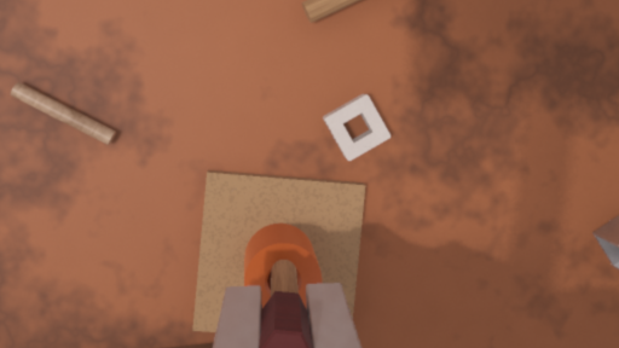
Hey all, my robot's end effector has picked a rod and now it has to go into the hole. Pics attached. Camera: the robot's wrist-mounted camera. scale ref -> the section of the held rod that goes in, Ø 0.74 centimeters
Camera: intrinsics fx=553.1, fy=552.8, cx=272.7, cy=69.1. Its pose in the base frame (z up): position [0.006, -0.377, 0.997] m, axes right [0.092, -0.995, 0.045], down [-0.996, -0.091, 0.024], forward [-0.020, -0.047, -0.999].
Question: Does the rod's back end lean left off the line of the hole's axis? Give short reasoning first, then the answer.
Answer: Leading end at (283, 272)
30 mm back along its center line: (285, 320)
If it were straight, that would be at (291, 320)
The difference has a component of 6.6 px left
At about 4.18 px/mm, that's 6.6 / 4.18 = 1.6 mm
Its back end leans asin(1.6 / 30) = 3° that way, so its leading end points right
Final answer: yes
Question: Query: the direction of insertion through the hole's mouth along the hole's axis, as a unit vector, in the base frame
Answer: [0.00, 0.00, -1.00]
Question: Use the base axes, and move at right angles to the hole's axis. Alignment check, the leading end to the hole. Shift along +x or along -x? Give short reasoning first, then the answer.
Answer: Move right ≈ -0.7 mm, along [0.25, -0.97, 0.00]
Move farther from the camera ≈ 3.9 mm, along [-0.97, -0.25, 0.00]
x: -0.7 × 0.25 + 3.9 × -0.97 = -4.0 mm
Final answer: -x
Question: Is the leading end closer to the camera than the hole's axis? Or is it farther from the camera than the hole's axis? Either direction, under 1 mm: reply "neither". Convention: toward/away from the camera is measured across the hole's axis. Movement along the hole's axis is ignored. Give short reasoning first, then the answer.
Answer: Leading end at (283, 272), hole at (283, 281)
Gap along the axis ≈ 2.5 mm
Pushed straight in, it lands at (283, 268)
Its miss has a component of 13.0 px closer to the camera
Scale that way ≈ 3.31 px/mm
Offset = 13.0 / 3.31 = 3.9 mm
Final answer: closer
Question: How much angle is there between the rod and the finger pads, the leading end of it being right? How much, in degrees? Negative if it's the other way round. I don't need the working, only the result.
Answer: 1
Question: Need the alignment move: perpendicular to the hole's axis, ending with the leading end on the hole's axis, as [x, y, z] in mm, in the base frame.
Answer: [-4.0, -0.3, 0.0]
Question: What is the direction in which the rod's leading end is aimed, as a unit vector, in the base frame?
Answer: [0.00, -0.05, -1.00]
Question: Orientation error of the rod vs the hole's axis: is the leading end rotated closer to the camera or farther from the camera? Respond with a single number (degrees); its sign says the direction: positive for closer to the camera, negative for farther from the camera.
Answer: -1
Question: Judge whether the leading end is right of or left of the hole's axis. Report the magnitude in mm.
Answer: right, 0.7 mm
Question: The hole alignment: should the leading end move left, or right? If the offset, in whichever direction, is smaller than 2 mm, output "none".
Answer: none
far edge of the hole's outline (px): (285, 297)
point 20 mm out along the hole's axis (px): (287, 312)
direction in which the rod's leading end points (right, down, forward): [0.01, -0.02, 1.00]
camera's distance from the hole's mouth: 17.7 cm
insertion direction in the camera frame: [-0.05, -0.02, 1.00]
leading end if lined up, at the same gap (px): (283, 285)
